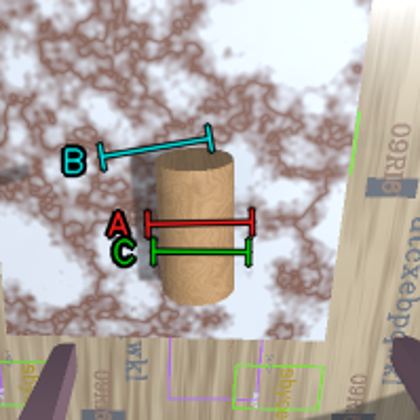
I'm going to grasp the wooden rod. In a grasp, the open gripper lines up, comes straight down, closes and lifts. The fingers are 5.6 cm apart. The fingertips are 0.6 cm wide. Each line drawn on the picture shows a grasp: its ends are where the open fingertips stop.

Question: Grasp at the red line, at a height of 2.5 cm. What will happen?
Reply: It's held firmly, and lifts cleanly.
